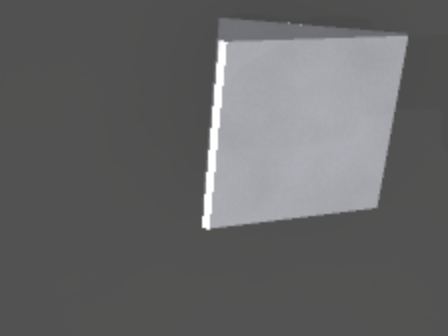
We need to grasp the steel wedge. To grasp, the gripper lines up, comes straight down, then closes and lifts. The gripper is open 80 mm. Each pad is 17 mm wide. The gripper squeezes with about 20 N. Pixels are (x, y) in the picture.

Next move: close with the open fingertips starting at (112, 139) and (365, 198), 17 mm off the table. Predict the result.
It slips out of the fingers as they lift.
